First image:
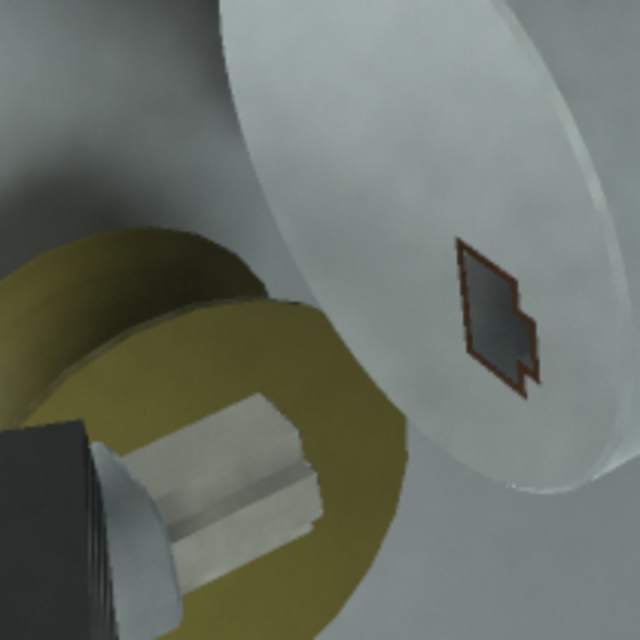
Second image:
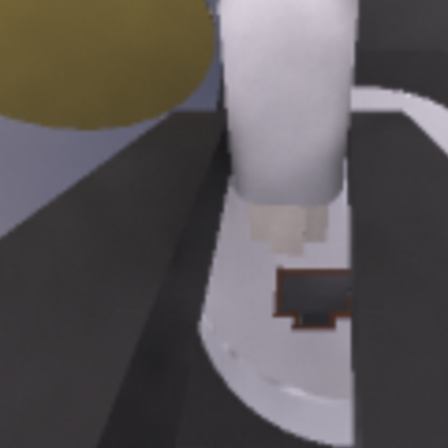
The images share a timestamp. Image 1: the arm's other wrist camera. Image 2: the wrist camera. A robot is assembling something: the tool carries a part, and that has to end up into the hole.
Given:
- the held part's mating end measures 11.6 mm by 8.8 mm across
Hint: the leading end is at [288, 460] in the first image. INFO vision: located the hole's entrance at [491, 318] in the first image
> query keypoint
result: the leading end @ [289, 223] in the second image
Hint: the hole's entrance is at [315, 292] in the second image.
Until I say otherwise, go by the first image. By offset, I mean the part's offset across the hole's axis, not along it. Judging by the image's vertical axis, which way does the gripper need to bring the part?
Up
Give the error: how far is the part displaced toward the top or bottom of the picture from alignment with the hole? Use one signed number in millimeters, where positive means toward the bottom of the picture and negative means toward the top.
+3 mm
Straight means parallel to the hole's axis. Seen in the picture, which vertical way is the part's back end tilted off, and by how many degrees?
Up, 2°
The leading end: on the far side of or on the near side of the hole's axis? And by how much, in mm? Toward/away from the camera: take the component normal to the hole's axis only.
Far side, 2 mm
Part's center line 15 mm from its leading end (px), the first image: [142, 531]
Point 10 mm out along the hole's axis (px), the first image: [402, 363]
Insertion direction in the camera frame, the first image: [0.87, -0.39, 0.30]
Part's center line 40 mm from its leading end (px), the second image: [289, 47]
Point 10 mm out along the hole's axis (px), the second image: [314, 263]
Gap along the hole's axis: 23 mm
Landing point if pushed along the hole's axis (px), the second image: [294, 295]
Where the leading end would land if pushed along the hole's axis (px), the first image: [497, 351]
